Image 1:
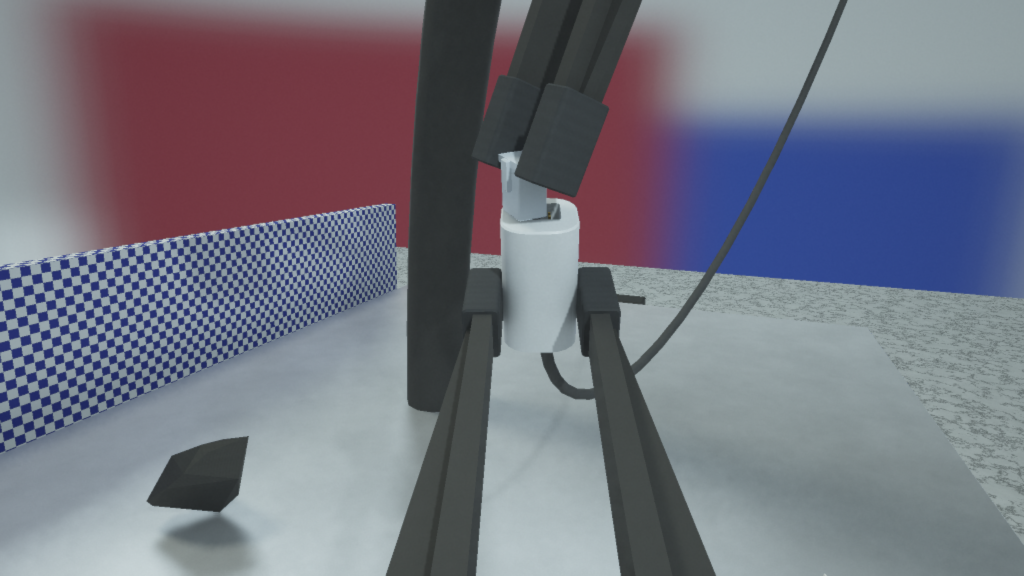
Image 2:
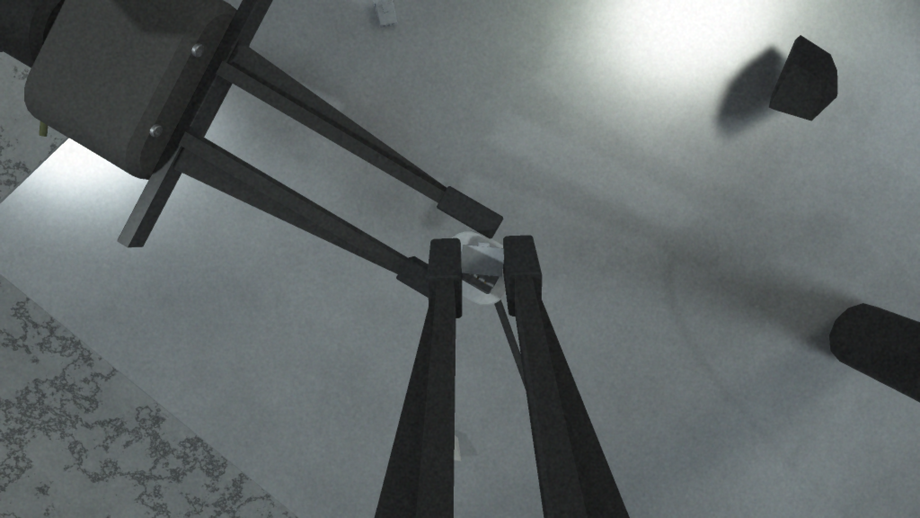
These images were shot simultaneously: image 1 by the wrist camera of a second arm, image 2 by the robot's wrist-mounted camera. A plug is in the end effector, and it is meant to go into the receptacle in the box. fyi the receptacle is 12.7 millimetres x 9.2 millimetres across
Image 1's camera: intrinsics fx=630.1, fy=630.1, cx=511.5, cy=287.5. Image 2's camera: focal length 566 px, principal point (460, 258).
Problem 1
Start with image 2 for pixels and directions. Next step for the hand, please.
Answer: Swing the plug's rear end 3° left, pivoting on its leading end. Roll it 25° clockwise, as seen from its rear end. Shift the plug 1 mm left and 6 mm down in the image. Then guide it straight in.
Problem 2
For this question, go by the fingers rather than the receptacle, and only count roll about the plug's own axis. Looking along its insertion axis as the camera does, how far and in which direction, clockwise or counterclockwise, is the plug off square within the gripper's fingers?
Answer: It's 8° clockwise off square in the fingers.
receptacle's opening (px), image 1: (544, 211)
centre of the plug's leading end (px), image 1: (524, 213)
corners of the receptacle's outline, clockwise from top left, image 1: (528, 203), (559, 203), (561, 219), (528, 219)
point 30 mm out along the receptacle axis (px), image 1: (544, 102)
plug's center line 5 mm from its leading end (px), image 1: (523, 195)
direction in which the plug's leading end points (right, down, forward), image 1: [0.03, 0.90, 0.43]
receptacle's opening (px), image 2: (479, 275)
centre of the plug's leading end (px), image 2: (481, 257)
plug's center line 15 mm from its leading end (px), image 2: (482, 260)
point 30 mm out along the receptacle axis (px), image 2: (476, 283)
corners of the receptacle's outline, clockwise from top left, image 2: (470, 254), (501, 272), (488, 295), (457, 277)
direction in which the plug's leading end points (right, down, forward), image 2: [0.02, -0.07, 1.00]
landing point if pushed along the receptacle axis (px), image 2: (481, 257)
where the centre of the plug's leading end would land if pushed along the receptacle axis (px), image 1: (524, 214)
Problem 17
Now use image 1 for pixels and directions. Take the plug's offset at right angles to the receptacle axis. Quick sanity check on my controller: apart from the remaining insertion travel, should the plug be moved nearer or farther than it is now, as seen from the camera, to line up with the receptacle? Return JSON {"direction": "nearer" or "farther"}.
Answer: {"direction": "farther"}
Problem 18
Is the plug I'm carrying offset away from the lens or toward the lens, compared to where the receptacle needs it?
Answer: It's offset toward the lens.
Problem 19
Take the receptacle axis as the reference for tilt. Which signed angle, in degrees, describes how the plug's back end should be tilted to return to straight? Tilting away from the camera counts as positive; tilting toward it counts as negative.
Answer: -3°
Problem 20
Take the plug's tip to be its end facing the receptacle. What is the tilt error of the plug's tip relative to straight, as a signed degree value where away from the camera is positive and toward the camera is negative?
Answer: -3°
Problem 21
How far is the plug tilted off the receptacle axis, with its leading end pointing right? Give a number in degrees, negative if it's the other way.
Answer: 1
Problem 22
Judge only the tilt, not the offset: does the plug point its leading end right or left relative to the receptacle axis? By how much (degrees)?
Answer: right, 1°
